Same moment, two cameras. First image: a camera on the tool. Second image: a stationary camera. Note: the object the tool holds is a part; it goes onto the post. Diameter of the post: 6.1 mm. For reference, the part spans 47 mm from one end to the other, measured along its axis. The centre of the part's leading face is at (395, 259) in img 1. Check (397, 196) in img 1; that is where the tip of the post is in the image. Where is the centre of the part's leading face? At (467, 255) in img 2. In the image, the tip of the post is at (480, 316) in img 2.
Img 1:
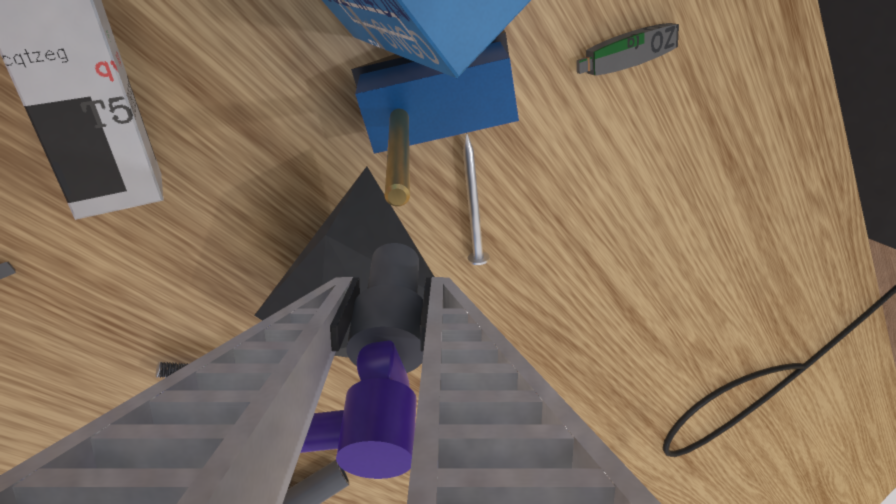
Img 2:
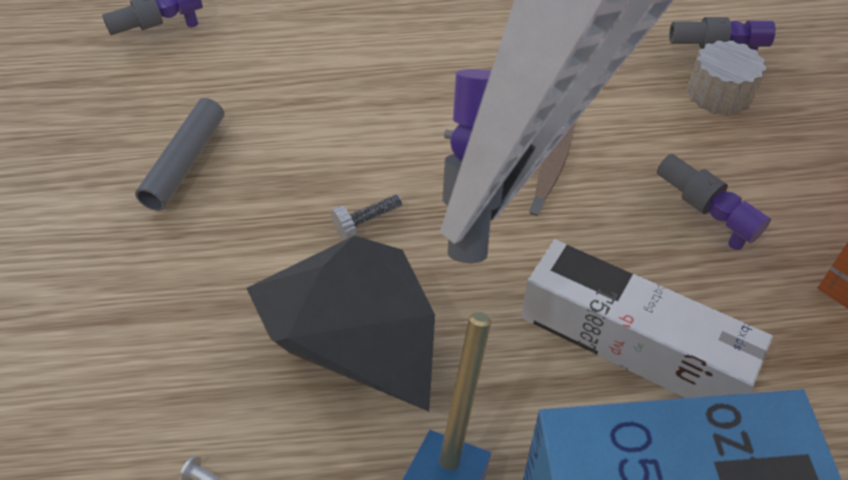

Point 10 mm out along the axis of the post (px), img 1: (396, 217)
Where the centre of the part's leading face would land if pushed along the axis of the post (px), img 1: (396, 223)
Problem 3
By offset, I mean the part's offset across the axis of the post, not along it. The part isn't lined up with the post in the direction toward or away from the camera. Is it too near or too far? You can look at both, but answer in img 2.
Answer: Too far
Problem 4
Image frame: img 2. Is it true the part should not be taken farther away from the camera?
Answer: Yes
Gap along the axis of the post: 15.7 mm
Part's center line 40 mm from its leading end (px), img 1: (379, 420)
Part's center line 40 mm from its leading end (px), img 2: (479, 104)
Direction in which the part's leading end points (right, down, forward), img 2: [-0.05, 0.92, 0.39]
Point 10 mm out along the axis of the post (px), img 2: (487, 285)
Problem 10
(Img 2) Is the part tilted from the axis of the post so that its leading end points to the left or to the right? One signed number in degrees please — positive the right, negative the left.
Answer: 6
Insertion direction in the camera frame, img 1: [-0.06, -0.55, 0.83]
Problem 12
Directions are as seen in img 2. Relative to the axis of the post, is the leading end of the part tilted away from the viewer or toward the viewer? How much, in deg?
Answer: Toward, 7°
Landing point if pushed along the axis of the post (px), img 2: (457, 304)
